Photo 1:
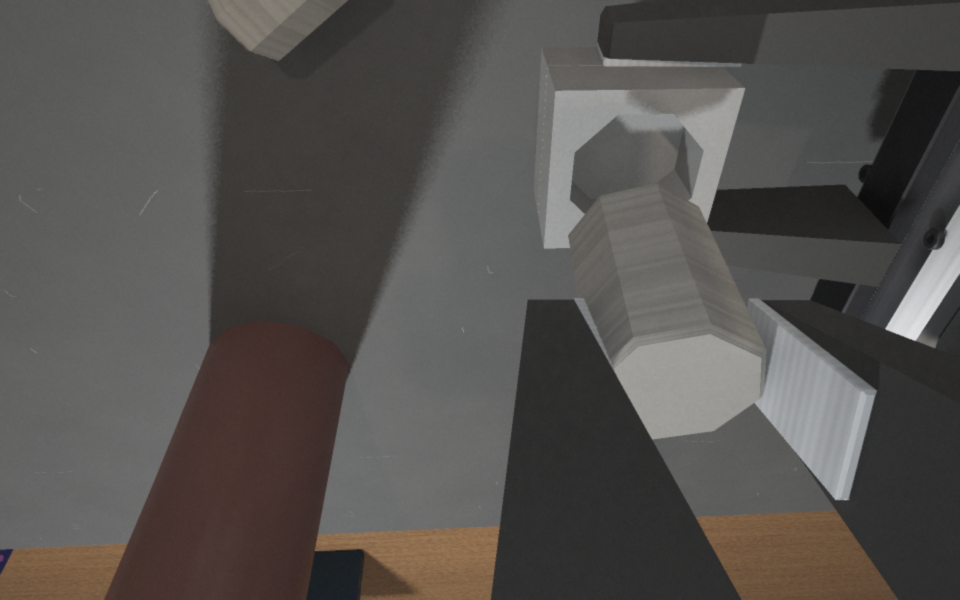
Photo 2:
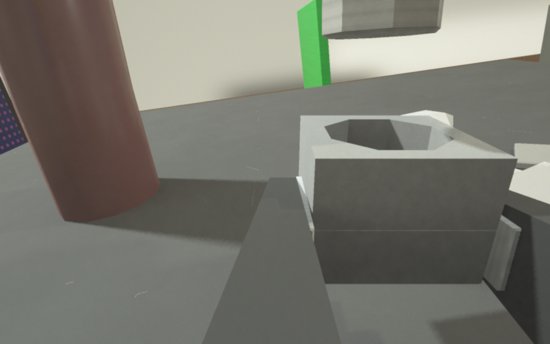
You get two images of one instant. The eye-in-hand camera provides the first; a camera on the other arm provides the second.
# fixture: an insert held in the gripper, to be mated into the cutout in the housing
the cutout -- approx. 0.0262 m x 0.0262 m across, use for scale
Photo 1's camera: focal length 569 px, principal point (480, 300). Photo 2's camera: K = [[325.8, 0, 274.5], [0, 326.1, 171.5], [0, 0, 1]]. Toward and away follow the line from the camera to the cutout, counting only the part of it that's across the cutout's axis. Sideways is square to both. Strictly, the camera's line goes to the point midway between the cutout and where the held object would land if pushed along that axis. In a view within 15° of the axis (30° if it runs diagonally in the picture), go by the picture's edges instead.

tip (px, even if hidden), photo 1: (634, 239)
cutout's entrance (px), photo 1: (634, 175)
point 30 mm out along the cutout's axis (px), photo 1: (674, 259)
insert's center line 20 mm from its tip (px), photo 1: (656, 314)
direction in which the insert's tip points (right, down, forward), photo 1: [0.03, -0.67, 0.74]
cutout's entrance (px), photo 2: (384, 132)
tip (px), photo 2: (379, 36)
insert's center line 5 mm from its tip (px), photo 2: (381, 10)
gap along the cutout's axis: 20 mm
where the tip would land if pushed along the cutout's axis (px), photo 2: (369, 127)
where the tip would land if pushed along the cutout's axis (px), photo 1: (613, 186)

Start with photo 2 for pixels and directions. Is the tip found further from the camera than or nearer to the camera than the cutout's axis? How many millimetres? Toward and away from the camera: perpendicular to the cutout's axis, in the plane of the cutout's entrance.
3 mm further

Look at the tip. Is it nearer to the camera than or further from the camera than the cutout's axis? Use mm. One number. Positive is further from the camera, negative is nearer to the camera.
3

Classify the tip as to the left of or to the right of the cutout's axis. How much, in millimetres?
3 mm left

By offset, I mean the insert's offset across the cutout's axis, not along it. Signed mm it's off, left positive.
3 mm

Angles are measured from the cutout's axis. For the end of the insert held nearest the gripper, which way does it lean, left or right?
left

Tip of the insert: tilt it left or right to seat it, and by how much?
Left by 3°

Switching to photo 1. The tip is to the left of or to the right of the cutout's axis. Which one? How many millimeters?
5 mm left

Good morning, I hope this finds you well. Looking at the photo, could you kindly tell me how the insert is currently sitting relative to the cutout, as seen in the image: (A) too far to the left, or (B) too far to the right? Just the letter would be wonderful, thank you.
A
